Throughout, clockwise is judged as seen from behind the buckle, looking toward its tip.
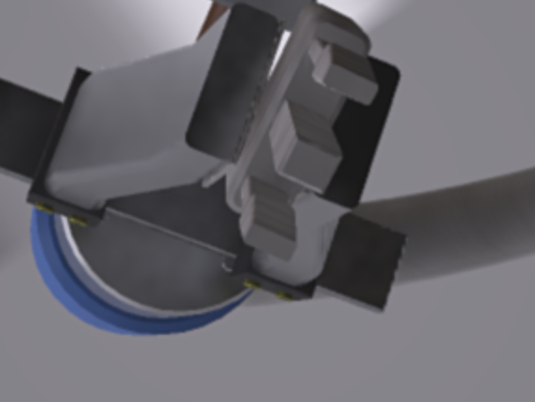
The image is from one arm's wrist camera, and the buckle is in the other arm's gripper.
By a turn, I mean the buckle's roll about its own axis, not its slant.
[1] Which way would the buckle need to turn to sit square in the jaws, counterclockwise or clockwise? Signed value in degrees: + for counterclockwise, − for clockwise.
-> -3
